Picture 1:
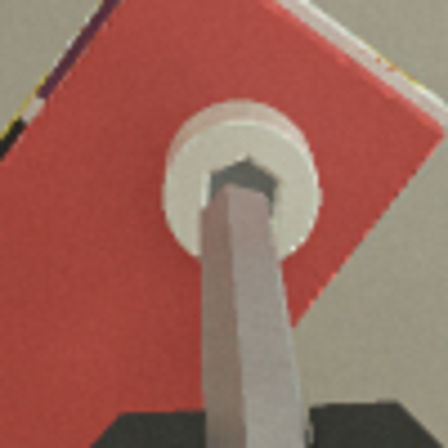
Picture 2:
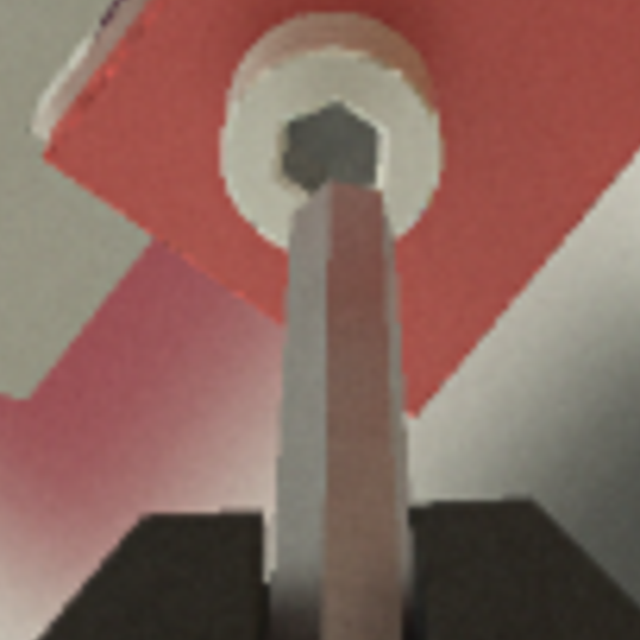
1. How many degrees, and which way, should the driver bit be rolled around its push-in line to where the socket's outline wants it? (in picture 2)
22° clockwise.

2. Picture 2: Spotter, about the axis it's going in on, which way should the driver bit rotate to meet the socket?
Clockwise

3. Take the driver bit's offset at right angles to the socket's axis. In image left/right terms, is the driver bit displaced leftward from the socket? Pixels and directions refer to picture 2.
No

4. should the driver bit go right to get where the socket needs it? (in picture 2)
no

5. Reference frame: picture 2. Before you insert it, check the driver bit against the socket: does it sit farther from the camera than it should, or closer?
Farther

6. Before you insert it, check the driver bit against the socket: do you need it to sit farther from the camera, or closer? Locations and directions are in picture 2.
Closer
